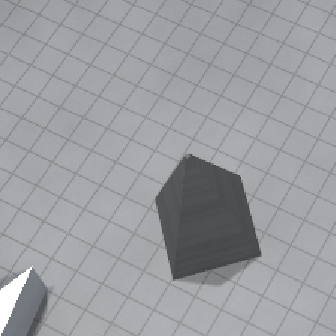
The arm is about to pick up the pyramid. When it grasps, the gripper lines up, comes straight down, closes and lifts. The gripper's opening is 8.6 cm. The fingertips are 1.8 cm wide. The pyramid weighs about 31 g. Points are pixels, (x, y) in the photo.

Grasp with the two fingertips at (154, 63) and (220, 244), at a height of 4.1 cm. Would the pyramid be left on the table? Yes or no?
No
